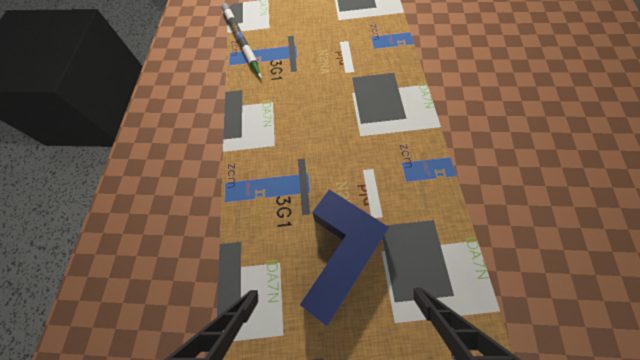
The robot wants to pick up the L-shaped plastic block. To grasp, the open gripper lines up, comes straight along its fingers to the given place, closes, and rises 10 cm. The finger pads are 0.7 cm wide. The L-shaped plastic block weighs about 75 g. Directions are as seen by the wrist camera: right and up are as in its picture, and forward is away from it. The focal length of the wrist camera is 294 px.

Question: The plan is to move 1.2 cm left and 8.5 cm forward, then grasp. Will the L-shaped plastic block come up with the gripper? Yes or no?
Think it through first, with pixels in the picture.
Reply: Open fingertips: (265, 255) and (365, 253)
Their height above the table: 1.3 cm
Way in: a finger hits the L-shaped plastic block at (368, 259).
Answer: No
